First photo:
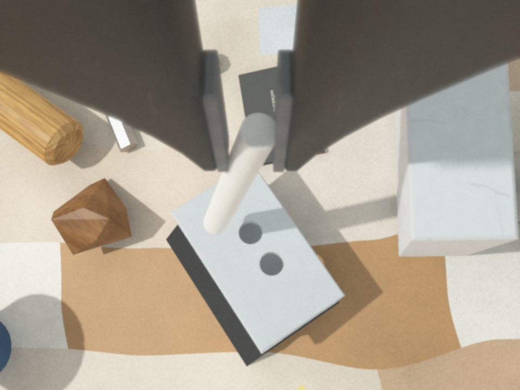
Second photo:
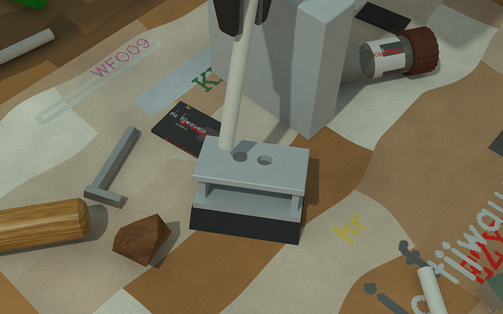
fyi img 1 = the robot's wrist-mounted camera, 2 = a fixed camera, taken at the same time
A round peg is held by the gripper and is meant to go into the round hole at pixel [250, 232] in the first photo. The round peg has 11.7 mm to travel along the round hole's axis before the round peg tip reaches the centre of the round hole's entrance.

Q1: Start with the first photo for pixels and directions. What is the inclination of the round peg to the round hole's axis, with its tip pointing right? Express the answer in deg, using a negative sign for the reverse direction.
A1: -10
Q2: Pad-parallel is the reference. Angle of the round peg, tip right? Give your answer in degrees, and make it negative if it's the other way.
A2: -10
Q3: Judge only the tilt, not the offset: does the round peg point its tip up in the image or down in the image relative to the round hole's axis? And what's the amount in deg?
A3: 0°
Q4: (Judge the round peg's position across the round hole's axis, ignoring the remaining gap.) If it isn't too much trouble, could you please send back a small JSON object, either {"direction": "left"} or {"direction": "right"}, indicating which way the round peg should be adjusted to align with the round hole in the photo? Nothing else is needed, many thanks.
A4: {"direction": "right"}
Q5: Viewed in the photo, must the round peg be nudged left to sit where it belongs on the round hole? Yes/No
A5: No
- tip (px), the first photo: [215, 222]
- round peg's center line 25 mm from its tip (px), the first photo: [226, 199]
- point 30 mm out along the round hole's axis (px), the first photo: [248, 207]
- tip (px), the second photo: [225, 145]
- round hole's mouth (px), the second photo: [240, 156]
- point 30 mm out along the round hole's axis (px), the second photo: [243, 101]
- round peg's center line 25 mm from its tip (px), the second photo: [234, 93]
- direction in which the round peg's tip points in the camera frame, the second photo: [-0.16, 0.83, 0.53]
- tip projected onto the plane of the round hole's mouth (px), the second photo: [225, 166]
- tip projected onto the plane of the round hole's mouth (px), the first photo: [218, 231]
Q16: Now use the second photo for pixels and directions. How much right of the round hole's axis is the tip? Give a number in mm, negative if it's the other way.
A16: -6.5
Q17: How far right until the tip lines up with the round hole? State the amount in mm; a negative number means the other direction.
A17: +6.5
